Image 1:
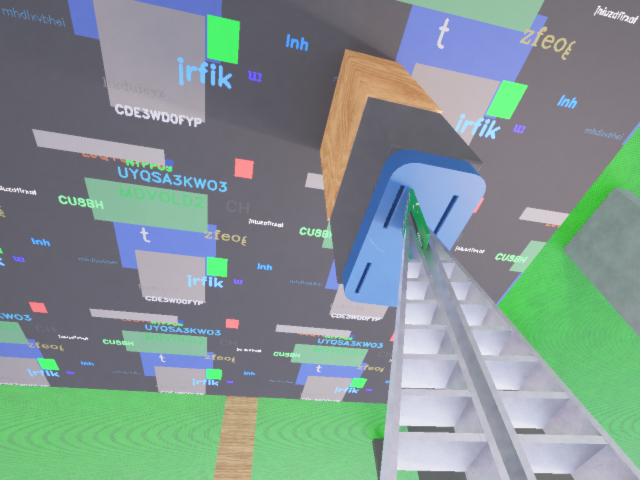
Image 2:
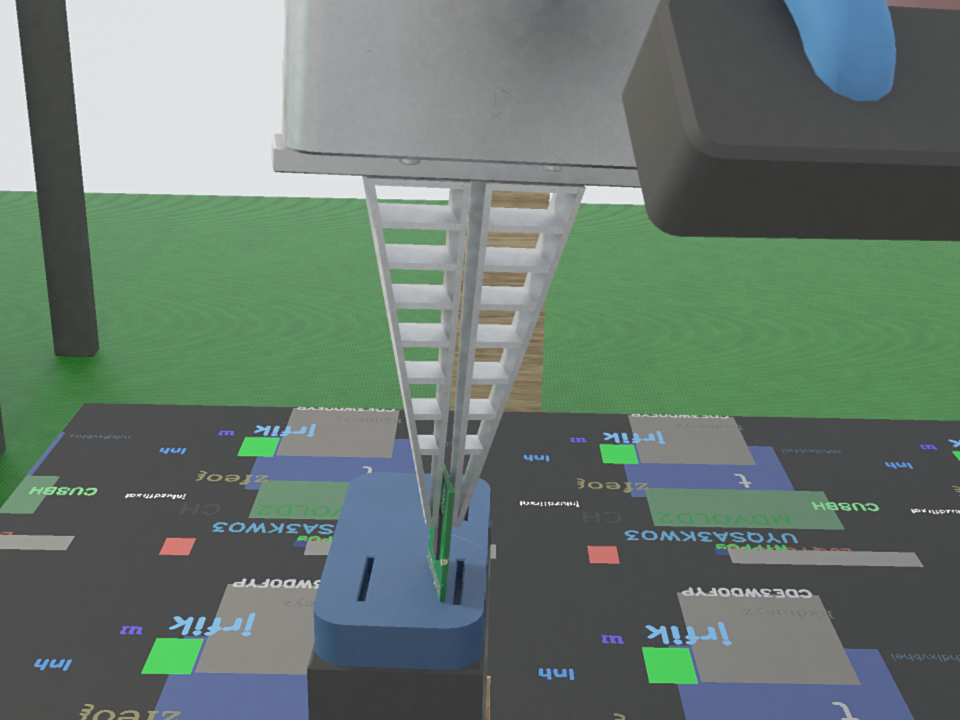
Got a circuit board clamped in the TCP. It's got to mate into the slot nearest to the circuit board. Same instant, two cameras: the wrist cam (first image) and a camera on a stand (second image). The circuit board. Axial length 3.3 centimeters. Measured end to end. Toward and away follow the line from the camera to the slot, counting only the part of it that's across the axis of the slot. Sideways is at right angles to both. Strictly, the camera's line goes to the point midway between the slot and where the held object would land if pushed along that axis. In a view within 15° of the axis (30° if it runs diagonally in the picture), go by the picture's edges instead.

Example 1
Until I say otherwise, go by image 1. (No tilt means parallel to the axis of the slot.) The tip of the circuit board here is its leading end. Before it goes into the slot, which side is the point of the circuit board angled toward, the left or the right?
It's angled toward the right.

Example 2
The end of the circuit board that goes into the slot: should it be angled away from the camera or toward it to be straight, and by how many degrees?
Toward the camera, 2.4°

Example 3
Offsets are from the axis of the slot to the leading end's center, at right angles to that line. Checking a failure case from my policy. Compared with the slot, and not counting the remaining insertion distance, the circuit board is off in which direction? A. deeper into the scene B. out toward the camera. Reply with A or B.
A

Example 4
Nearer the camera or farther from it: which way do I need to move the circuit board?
Nearer the camera.

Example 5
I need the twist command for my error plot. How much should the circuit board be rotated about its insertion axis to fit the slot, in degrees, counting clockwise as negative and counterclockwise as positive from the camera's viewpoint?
-12.5°

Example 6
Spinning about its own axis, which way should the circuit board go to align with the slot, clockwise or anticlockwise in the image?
It should go clockwise.

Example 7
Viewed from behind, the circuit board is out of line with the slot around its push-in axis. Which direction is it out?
Counterclockwise

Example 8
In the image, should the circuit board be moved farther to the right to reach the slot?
No
